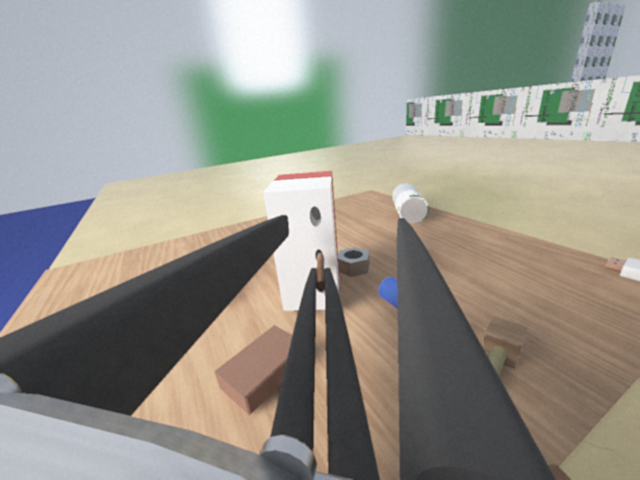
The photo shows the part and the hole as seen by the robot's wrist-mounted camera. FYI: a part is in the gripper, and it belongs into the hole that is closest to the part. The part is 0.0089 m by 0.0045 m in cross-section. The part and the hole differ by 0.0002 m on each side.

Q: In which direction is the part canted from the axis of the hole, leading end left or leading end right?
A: Left
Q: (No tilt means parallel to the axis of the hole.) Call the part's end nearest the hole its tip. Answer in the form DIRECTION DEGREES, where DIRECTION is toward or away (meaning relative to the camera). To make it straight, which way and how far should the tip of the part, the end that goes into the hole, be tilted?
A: away 3
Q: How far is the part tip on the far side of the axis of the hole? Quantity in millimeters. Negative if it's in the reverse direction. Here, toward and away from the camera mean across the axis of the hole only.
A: -0.3
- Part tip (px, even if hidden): x=320, y=258
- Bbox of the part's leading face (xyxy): [317, 253, 323, 263]
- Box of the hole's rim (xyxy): [315, 249, 323, 262]
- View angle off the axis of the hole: 28°
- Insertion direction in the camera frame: [0.06, -0.41, 0.91]
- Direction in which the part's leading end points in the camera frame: [0.00, -0.47, 0.88]
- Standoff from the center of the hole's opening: 3.4 mm
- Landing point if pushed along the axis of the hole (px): x=320, y=255
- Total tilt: 5°
